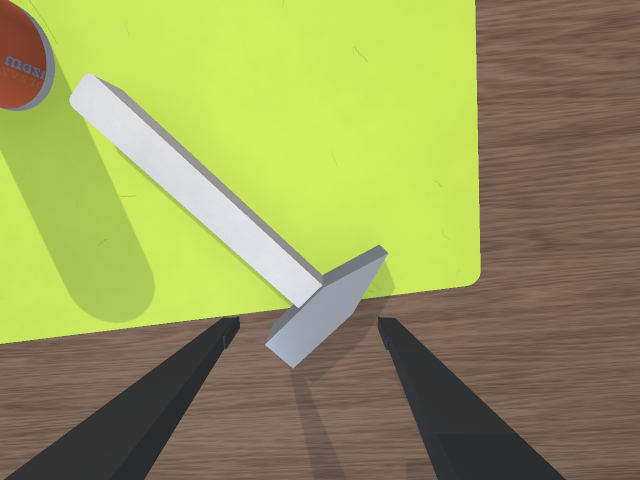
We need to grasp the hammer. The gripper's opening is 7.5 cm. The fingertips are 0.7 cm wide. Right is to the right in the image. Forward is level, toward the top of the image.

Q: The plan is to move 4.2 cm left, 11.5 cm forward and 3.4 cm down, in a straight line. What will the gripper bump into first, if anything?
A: Nothing

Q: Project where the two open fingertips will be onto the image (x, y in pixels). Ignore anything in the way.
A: [178, 115] and [303, 113]

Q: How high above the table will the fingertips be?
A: 2.1 cm

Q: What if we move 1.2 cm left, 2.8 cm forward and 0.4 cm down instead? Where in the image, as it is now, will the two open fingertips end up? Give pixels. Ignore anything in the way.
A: [218, 271] and [356, 270]

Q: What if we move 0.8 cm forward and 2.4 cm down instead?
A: [252, 290] and [370, 290]

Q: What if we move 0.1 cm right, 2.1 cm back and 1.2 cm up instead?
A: [237, 371] and [383, 372]

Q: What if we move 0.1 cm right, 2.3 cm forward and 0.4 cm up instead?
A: [236, 285] and [383, 285]
